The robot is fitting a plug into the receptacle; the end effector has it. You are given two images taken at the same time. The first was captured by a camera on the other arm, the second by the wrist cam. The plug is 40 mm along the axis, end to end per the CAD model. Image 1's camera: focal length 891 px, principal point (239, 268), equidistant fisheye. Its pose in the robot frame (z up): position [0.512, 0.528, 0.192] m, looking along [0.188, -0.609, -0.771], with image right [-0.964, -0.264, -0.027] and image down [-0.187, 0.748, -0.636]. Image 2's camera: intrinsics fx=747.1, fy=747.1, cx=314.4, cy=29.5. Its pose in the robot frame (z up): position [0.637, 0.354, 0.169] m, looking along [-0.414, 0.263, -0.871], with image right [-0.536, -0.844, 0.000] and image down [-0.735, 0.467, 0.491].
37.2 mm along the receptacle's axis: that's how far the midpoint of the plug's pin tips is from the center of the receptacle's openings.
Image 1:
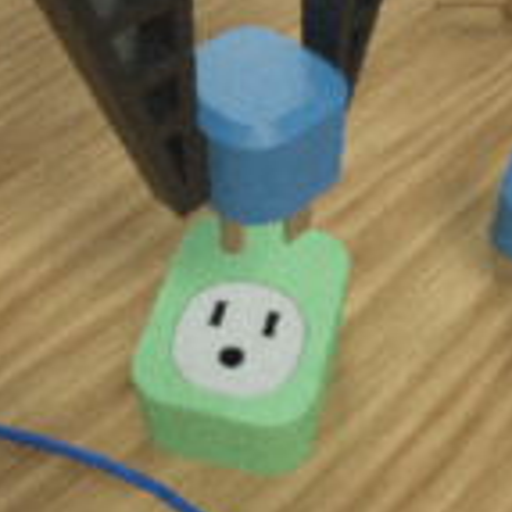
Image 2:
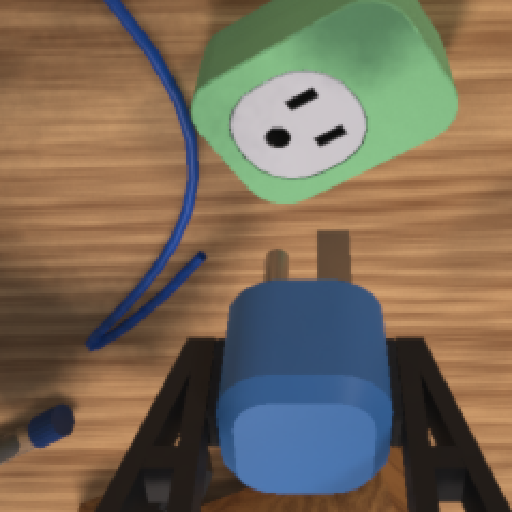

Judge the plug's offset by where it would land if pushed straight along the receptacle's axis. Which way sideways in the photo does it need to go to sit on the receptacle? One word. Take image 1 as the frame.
left
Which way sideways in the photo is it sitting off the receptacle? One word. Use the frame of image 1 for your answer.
right
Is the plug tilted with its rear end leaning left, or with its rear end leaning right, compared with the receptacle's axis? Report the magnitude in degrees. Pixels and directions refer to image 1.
0.0 degrees
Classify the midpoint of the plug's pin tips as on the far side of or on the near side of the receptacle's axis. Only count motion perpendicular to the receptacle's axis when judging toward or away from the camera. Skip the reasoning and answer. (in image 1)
Near side
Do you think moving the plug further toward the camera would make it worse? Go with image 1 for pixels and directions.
Yes
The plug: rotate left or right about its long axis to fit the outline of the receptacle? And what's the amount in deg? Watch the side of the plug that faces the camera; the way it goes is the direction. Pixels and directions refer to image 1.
Right, 32.4 degrees
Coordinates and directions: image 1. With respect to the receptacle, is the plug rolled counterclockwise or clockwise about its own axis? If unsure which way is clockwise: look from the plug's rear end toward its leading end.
Clockwise
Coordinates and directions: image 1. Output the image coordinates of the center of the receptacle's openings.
(238, 336)
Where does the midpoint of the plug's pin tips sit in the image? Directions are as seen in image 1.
(255, 231)
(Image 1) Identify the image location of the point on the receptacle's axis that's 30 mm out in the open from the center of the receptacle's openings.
(234, 251)
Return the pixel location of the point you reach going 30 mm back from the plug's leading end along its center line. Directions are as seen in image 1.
(252, 115)
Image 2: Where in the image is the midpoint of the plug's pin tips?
(306, 255)
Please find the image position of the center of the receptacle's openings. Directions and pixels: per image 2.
(298, 127)
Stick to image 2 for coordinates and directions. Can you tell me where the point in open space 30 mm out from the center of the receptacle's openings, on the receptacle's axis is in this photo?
(295, 215)
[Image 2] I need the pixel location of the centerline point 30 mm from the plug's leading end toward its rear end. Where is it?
(305, 393)
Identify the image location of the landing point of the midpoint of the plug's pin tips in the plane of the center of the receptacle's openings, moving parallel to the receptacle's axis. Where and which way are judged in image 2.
(308, 140)
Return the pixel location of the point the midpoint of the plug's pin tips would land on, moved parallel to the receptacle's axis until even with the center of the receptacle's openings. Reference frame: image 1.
(257, 340)
